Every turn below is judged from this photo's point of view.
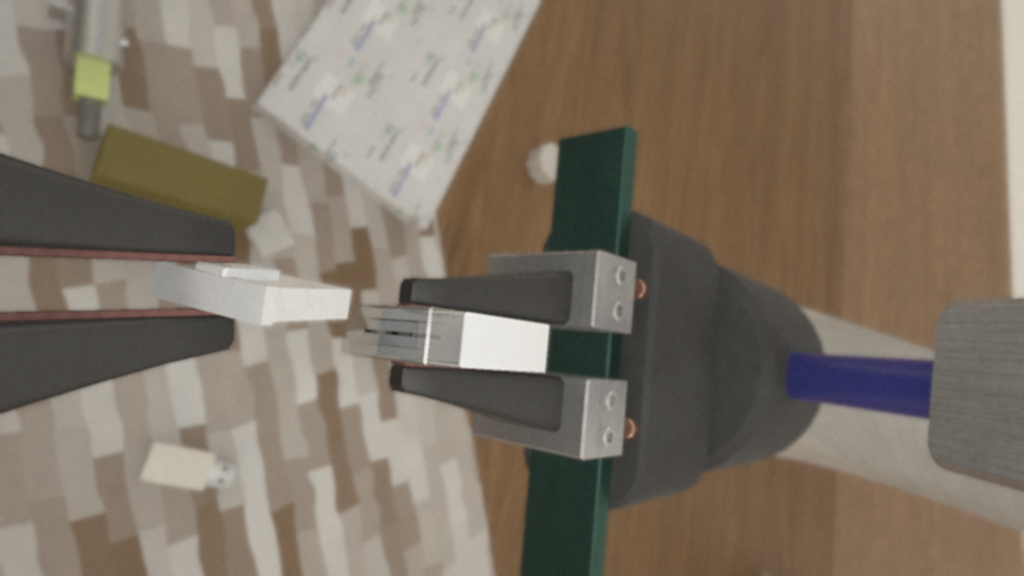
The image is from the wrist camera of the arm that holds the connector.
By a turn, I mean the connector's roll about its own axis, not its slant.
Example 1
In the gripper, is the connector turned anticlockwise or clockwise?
Clockwise

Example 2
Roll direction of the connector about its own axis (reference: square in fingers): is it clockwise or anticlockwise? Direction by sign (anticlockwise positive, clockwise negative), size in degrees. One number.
-10
